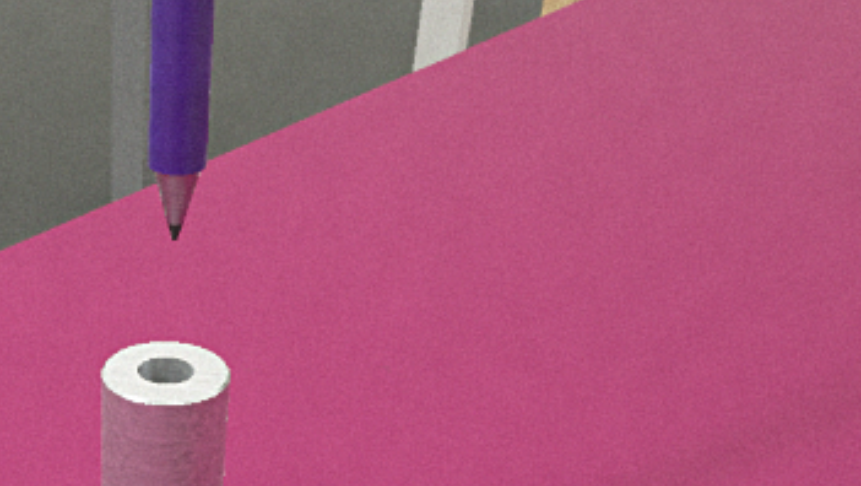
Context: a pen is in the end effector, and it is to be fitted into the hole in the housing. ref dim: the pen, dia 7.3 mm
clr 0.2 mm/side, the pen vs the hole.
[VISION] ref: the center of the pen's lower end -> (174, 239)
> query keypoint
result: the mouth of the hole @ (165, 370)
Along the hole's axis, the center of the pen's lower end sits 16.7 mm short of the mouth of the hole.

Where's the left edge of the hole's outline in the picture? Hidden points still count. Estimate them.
(137, 369)

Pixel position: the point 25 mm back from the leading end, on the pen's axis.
(181, 39)

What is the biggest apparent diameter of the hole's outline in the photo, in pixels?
58 px

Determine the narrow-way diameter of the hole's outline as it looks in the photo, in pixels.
28 px

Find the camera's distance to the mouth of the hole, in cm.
17.4 cm

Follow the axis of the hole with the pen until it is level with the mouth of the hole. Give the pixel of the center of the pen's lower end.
(170, 355)

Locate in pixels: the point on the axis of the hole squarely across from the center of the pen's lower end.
(169, 253)

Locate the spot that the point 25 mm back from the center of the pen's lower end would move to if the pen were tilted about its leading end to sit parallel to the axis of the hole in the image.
(181, 38)

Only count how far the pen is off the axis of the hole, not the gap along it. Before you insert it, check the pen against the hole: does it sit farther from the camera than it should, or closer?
Farther

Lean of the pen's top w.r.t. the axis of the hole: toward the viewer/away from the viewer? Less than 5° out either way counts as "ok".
ok

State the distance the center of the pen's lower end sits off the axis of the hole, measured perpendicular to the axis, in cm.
0.44 cm
